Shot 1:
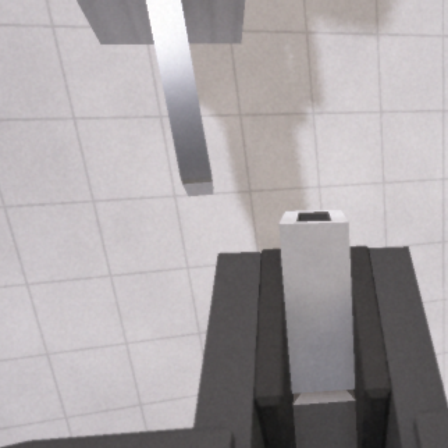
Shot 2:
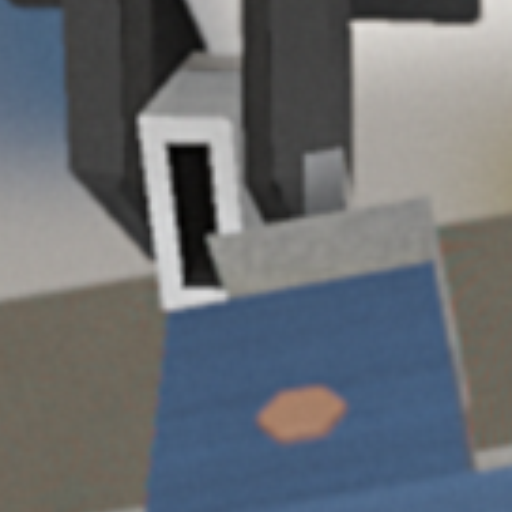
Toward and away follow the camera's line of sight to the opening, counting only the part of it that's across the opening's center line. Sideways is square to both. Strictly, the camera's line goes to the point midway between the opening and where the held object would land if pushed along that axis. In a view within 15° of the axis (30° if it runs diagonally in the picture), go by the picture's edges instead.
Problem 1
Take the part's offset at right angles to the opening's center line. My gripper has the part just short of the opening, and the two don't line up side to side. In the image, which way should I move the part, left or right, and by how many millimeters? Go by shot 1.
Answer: Right, 10.2 mm
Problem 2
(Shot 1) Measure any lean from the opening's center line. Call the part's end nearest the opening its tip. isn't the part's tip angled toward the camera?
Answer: yes
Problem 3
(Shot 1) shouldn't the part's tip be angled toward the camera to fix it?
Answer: no
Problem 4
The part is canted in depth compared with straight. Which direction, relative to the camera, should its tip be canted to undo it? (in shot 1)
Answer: Away from the camera
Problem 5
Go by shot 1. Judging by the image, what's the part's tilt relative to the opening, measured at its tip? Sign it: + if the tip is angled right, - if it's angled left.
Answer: 4°
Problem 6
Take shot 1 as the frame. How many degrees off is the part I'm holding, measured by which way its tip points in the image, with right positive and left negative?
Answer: 4°
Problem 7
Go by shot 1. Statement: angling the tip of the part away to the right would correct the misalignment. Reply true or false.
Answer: false
